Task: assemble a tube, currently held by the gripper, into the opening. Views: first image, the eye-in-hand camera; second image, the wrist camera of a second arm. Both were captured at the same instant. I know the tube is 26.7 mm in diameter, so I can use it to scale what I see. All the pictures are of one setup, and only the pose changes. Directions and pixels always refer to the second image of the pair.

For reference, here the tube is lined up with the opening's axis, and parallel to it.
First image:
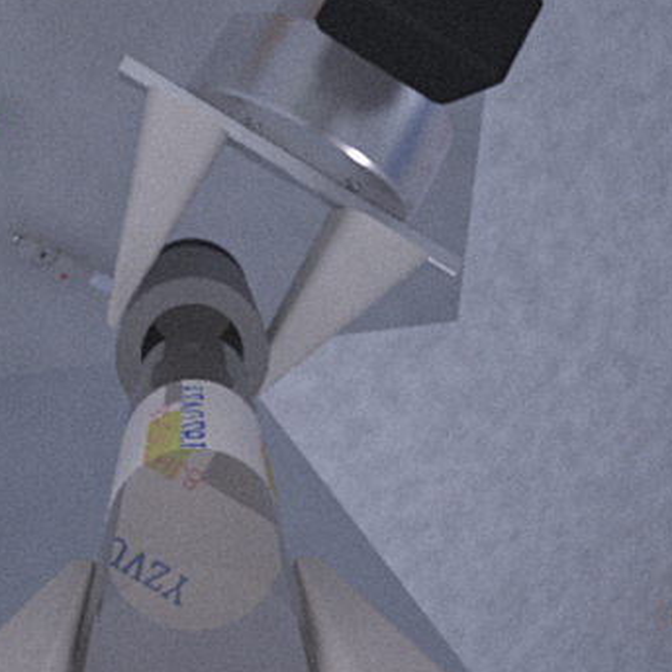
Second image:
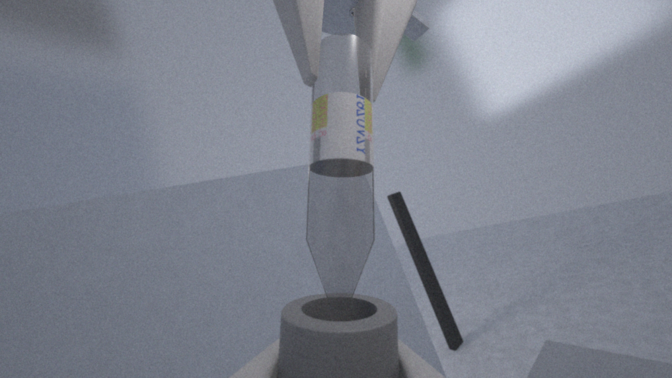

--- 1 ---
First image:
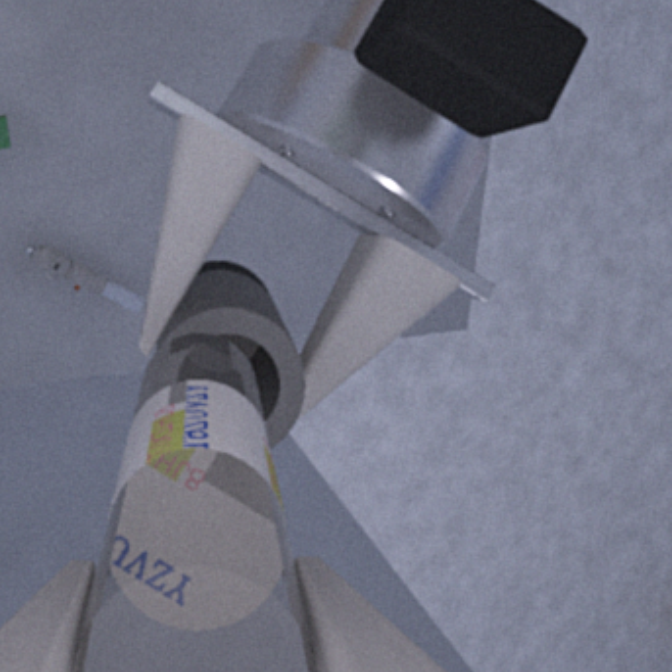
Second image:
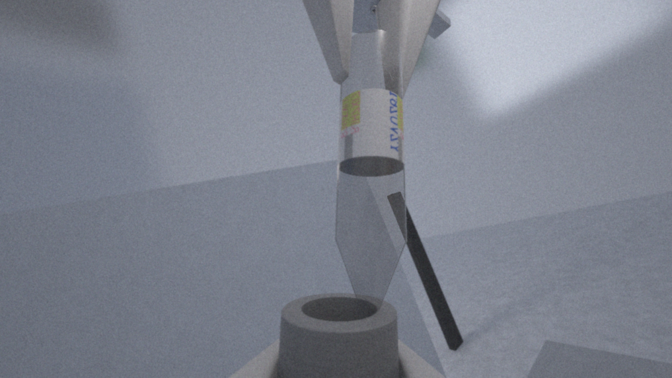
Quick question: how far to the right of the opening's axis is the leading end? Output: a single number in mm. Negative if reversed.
10.9
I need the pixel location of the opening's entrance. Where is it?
(339,307)
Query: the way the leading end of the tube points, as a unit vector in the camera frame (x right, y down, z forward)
[-0.03, 0.98, -0.20]

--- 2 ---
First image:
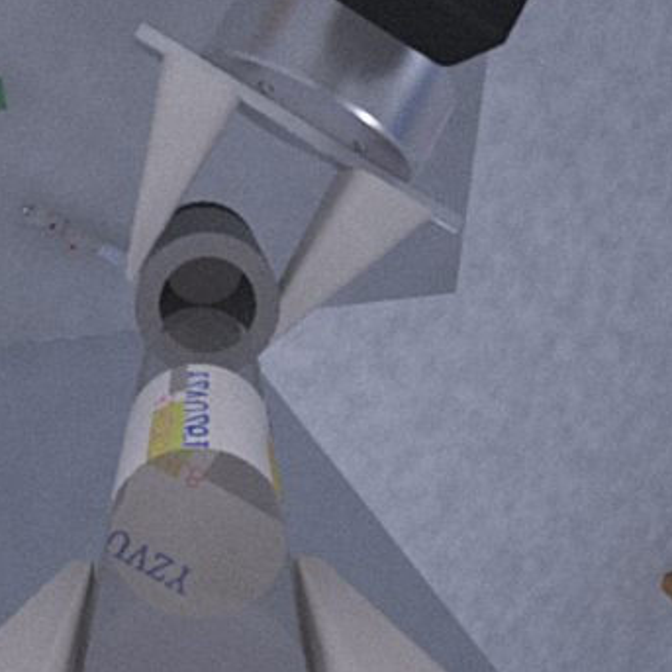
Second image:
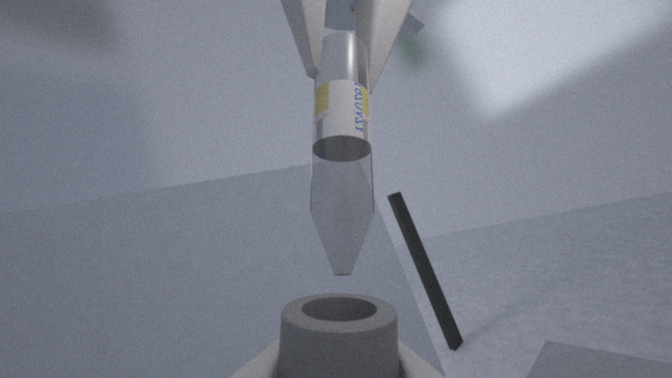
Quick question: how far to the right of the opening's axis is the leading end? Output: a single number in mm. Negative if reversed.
1.1
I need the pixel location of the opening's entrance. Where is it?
(339,307)
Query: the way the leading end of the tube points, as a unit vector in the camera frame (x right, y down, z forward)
[0.01, 0.96, -0.27]

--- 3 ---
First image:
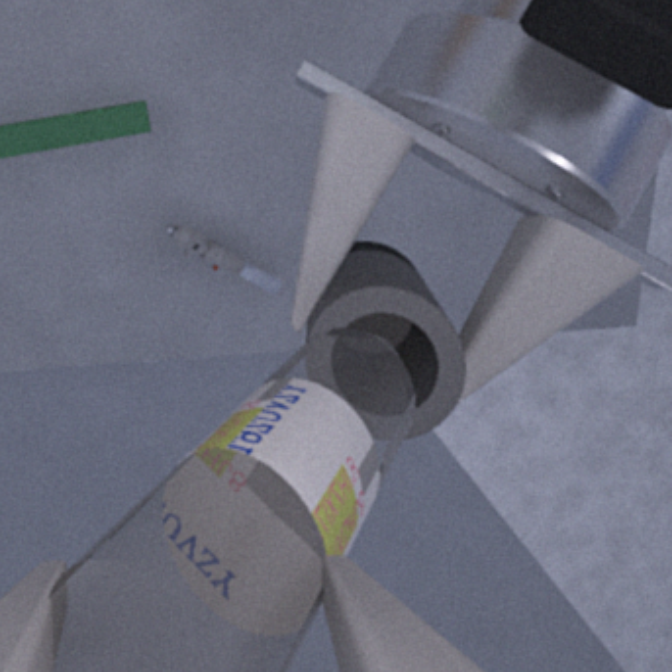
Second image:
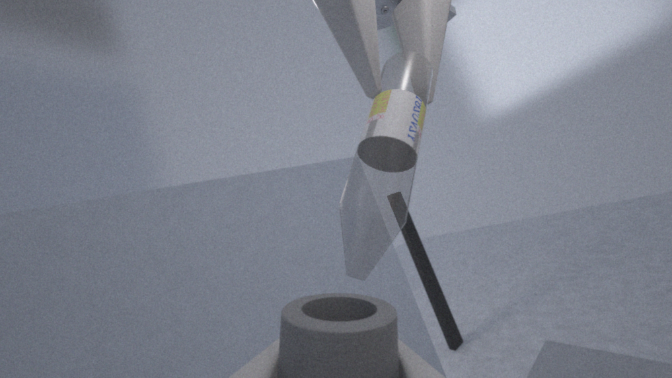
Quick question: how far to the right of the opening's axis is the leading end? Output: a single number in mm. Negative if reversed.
5.7
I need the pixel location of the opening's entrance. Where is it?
(339,307)
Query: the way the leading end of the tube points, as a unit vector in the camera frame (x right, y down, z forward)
[-0.28, 0.88, -0.39]
